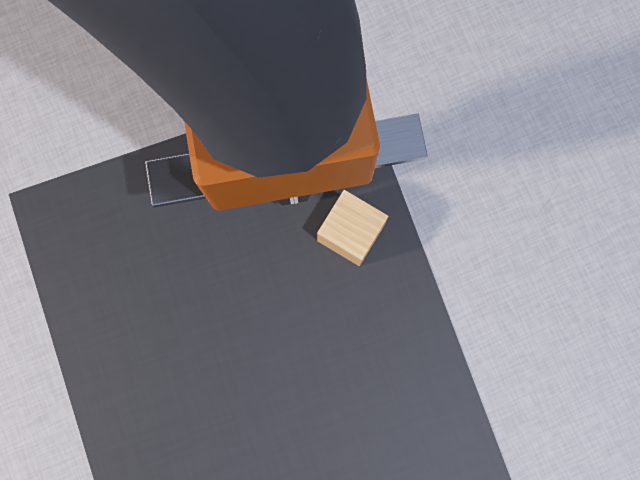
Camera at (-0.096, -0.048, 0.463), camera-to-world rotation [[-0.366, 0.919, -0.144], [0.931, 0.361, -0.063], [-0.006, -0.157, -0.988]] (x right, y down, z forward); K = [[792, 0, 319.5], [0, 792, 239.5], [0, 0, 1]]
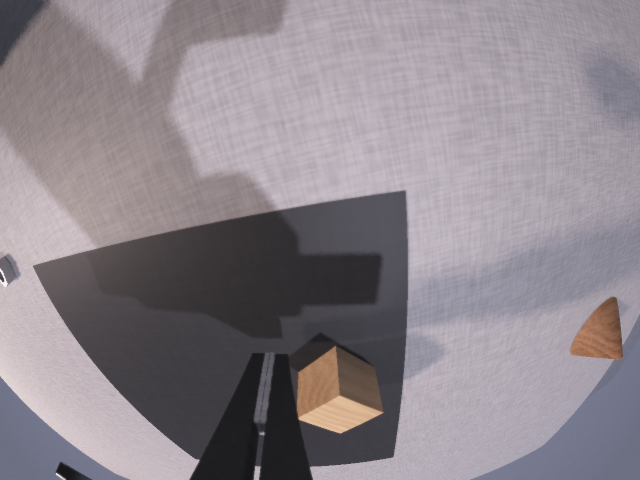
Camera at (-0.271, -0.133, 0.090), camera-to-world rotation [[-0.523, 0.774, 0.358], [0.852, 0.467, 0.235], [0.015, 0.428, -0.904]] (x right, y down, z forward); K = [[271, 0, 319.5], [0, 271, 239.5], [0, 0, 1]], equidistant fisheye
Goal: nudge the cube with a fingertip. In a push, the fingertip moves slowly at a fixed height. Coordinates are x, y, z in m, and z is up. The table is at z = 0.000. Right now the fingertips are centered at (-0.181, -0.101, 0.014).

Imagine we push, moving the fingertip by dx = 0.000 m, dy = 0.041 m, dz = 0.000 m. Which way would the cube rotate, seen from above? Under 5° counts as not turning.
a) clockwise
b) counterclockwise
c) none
a
